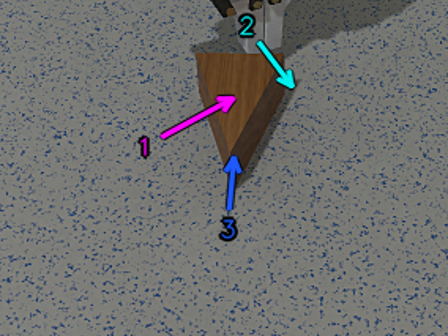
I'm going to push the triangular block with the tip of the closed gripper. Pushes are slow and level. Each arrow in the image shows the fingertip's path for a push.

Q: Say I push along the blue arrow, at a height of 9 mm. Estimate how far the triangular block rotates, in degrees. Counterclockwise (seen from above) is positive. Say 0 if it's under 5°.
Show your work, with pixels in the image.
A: The push goes from [229, 208] to [233, 158].
In the image, it goes mostly up.
The center of mass is at [237, 104]. Projected to the push's height, it's at [238, 110].
The push's line passes through the center of mass.
Pushing up, through the center of mass, slides it with almost no turn.
Answer: 0
